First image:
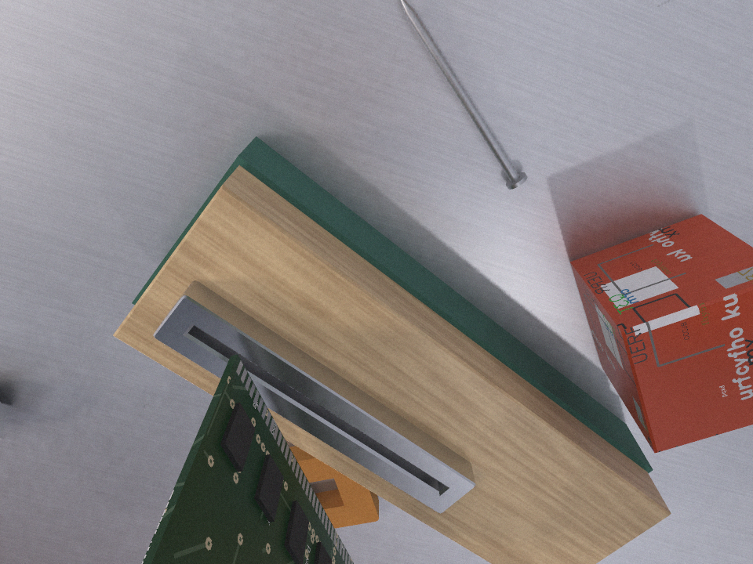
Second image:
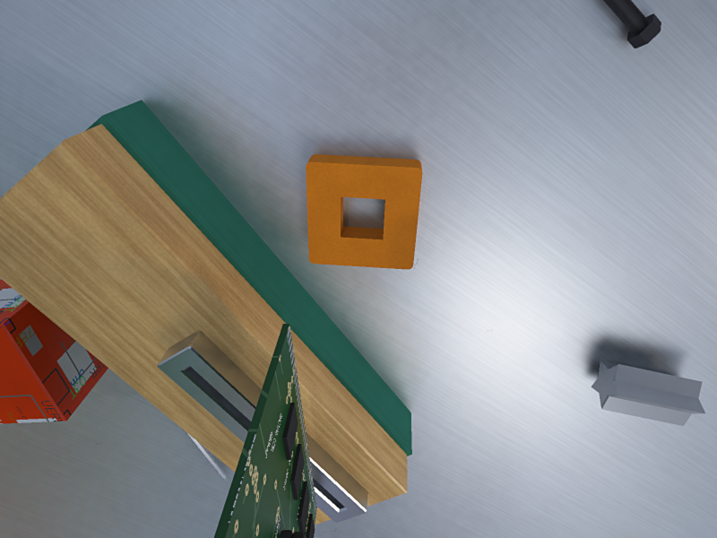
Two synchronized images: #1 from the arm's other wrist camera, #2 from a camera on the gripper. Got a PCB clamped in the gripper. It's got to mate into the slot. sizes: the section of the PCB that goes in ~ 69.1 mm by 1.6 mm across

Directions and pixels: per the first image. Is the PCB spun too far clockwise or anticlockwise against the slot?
clockwise
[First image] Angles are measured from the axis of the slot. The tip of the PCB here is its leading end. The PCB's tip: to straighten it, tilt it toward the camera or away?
Away, by 3°.
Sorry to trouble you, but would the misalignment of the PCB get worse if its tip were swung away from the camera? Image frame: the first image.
No
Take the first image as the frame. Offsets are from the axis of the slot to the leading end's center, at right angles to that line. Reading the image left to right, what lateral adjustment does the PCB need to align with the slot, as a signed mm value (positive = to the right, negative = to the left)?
+4.1 mm
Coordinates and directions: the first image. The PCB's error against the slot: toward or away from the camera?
Away
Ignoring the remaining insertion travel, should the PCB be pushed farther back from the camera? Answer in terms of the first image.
No.
